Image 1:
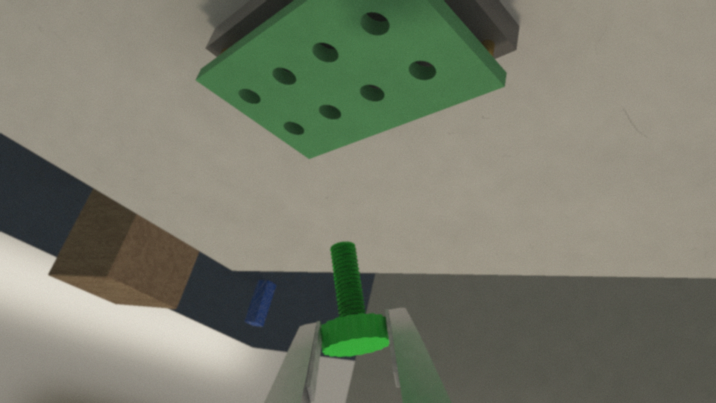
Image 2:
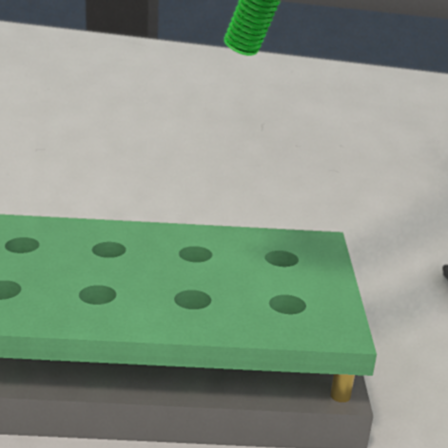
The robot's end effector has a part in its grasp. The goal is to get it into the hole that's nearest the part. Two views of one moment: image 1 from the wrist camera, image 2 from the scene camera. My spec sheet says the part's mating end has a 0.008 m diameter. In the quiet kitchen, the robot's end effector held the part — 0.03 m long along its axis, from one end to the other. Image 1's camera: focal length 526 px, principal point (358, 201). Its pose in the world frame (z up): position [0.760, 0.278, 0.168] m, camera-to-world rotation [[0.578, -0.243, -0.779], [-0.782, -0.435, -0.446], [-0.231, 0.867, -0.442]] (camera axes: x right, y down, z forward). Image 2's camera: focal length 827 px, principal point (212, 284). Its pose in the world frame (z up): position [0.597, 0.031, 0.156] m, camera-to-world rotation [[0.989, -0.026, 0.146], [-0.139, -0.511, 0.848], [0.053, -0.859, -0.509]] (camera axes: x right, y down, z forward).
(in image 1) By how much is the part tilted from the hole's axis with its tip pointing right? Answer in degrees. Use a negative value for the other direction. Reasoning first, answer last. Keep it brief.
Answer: Tip at (342, 246)
30 mm back along its center line: (356, 345)
If it were straight, that would be at (316, 344)
The difference has a component of 39.0 px right
At about 3.62 px/mm, that's 39.0 / 3.62 = 10.8 mm
Its tail end leans asin(10.8 / 30) = 21° that way, so its tip points left
Answer: -21

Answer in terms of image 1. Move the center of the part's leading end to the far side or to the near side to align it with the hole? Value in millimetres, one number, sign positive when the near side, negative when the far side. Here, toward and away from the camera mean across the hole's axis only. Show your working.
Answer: Image 1: tip at (342, 246), hole at (372, 93)
Image 2: tip at (240, 45), hole at (192, 299)
Let g be the gap along the axis, d the offset away from image 1's camera, and s the offset to the right in image 1
s ≈ 4.1 mm
In image 1 it looks 46.0 mm out along the axis: 0.79 g + 0.61 d - 0.01 s = 46.0
In image 2 it looks 54.1 mm out along the axis: 0.85 g - 0.32 d - 0.42 s = 54.1
Solving: g = 63.2 mm, d = -6.4 mm
Answer: -6.4

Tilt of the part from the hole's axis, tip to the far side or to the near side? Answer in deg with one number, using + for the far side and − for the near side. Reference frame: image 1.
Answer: +5

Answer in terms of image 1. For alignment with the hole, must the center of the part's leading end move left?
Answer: Yes

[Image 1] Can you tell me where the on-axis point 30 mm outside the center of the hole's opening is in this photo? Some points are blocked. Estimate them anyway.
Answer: (352, 161)

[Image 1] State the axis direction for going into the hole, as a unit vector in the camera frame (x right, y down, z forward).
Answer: [0.23, -0.87, 0.44]

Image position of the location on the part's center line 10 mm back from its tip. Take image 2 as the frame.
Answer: (258, 3)

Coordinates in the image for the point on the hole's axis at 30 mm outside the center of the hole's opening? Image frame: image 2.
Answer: (198, 189)

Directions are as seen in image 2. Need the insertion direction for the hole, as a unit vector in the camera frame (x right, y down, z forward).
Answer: [-0.05, 0.86, 0.51]

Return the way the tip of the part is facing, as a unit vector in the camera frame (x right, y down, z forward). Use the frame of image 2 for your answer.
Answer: [-0.33, 0.67, 0.67]

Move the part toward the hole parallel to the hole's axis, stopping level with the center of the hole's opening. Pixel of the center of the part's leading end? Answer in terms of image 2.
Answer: (223, 299)

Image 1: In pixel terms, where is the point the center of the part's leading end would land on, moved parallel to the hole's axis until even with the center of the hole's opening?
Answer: (386, 85)

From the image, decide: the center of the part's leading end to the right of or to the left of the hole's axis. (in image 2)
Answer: Right

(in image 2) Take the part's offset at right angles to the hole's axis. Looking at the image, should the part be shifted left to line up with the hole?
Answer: Yes
